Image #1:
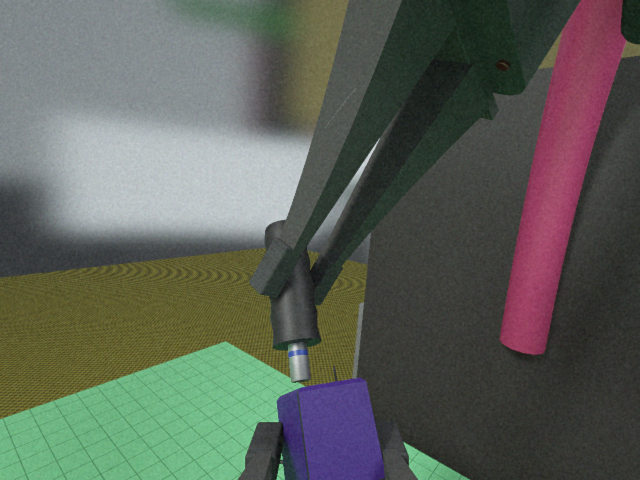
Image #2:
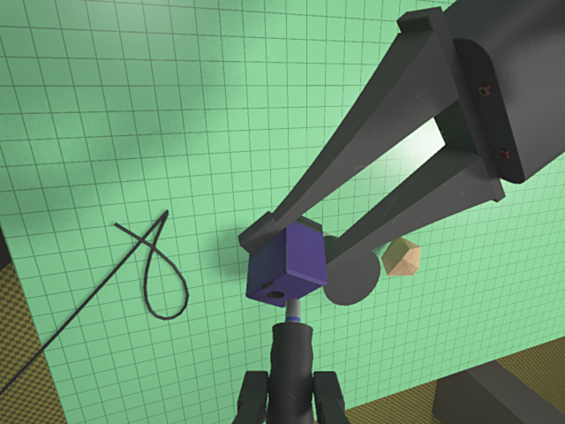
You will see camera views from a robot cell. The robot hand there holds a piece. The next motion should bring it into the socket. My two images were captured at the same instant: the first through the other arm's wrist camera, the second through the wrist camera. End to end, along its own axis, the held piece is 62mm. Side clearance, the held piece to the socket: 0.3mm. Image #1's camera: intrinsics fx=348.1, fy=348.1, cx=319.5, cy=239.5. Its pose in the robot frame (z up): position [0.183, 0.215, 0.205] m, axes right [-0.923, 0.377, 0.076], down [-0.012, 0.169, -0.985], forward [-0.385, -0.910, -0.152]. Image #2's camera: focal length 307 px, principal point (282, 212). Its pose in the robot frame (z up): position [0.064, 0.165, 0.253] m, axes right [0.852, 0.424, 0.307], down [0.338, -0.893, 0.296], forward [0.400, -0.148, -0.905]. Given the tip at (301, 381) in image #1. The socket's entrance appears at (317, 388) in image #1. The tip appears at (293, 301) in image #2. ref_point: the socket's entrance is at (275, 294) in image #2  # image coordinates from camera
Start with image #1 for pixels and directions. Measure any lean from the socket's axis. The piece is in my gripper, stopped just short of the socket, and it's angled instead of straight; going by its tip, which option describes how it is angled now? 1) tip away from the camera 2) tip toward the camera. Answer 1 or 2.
2
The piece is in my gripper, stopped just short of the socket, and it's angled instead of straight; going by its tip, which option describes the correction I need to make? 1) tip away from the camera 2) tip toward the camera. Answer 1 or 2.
1
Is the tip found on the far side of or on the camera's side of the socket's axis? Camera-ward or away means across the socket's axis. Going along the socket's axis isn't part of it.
camera's side
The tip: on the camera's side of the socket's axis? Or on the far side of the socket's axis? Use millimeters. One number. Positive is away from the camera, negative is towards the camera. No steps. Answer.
-6.2
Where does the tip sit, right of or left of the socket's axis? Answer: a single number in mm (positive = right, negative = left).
-5.6
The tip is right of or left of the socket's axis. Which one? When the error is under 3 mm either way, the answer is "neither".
left
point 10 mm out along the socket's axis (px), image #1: (313, 360)
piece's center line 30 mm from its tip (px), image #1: (292, 300)
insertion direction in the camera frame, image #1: [0.17, 0.89, -0.43]
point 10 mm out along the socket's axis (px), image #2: (275, 315)
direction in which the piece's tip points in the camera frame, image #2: [0.05, -0.77, 0.63]
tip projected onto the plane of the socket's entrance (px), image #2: (293, 295)
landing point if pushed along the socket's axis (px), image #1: (302, 390)
